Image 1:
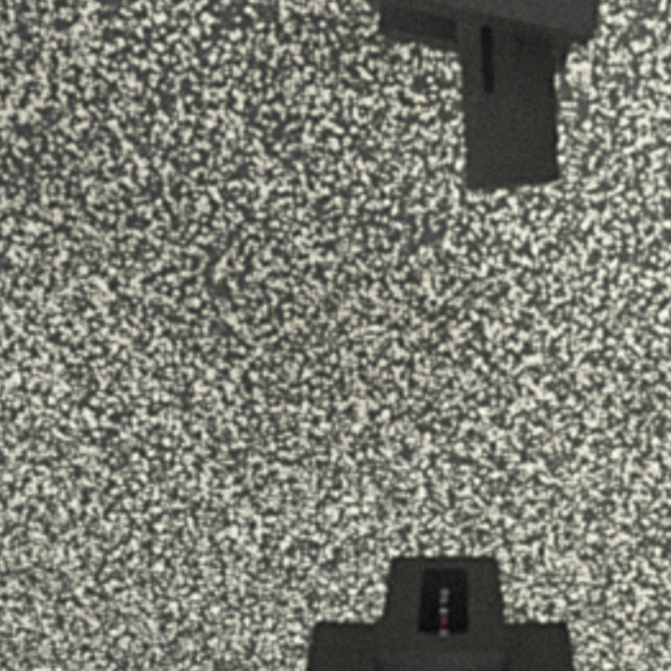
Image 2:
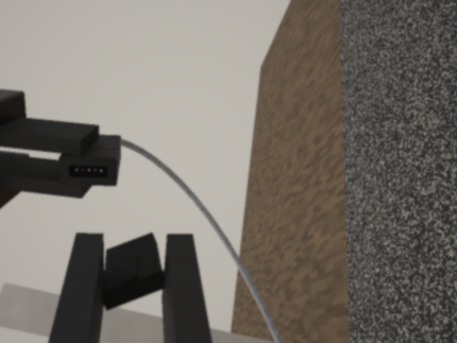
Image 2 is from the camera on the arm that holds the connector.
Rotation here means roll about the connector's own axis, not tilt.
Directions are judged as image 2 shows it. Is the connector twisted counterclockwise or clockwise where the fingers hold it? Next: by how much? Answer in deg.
22.1° counterclockwise
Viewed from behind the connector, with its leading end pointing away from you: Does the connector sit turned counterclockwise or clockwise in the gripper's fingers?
counterclockwise
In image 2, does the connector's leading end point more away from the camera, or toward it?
away
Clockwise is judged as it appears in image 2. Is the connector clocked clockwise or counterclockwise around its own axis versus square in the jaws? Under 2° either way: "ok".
counterclockwise
